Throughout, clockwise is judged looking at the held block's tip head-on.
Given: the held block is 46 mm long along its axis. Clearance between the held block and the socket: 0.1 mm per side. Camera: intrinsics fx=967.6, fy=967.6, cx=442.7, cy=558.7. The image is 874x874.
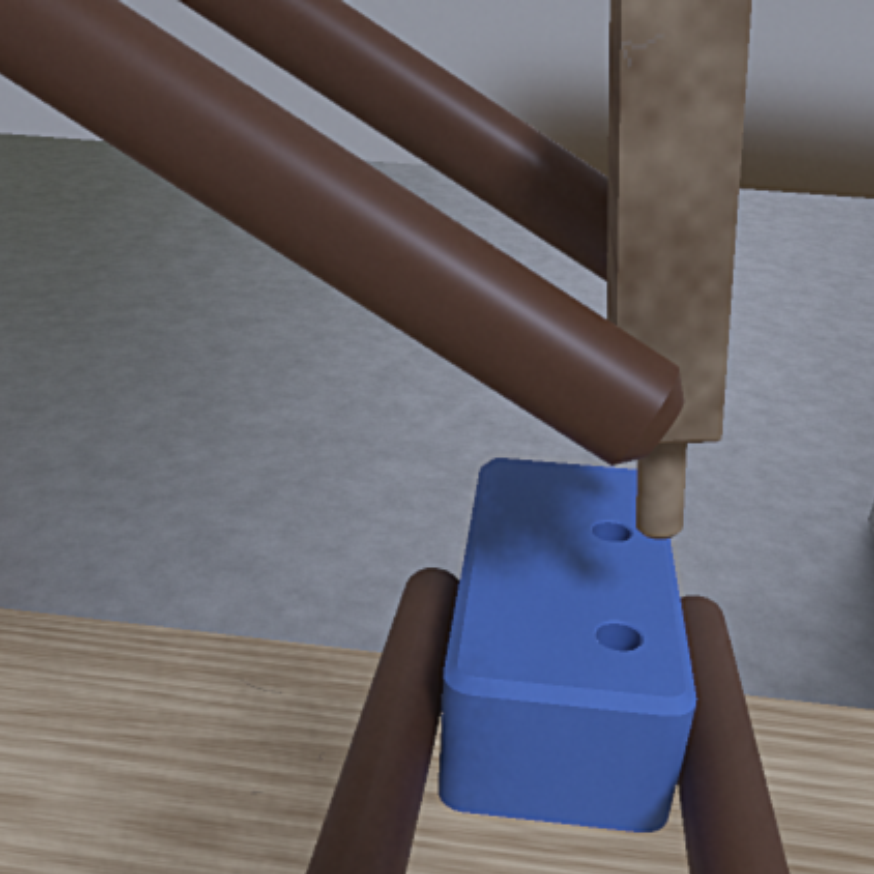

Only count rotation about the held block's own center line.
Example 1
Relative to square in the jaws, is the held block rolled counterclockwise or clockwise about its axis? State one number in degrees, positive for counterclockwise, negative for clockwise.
-8
